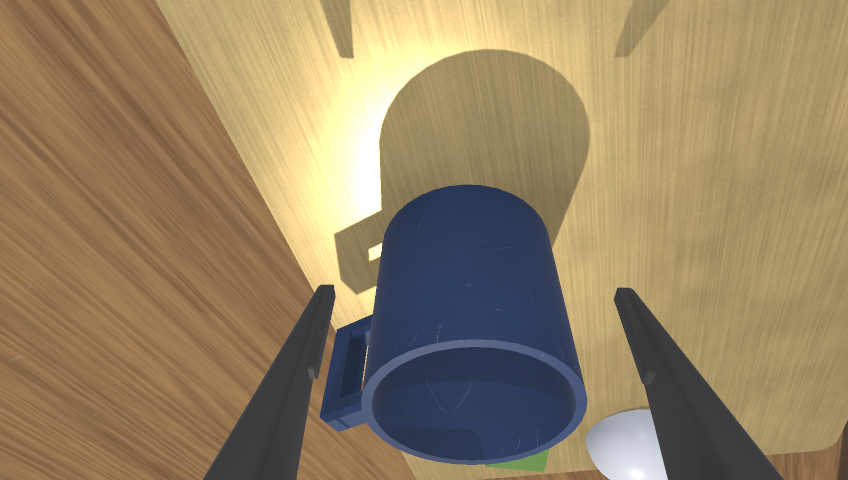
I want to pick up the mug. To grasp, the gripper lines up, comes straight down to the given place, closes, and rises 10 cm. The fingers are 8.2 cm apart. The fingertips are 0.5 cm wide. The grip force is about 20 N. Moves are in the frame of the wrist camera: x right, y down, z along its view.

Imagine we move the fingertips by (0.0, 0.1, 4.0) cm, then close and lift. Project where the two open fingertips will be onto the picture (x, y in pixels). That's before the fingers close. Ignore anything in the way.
(352, 283) and (575, 285)

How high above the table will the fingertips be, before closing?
3.7 cm

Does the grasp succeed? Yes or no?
Yes

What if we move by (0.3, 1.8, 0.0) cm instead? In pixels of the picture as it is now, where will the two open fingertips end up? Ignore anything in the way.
(343, 350) and (624, 354)

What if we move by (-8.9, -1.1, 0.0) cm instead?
(35, 253) and (310, 255)

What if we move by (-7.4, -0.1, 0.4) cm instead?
(95, 286) and (363, 289)

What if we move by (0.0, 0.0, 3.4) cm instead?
(350, 280) and (580, 283)

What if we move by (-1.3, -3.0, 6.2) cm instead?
(329, 204) and (528, 205)

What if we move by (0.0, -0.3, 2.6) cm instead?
(347, 274) and (587, 276)

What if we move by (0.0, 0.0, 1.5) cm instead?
(343, 285) and (597, 287)

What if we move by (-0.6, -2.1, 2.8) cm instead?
(331, 221) and (567, 222)
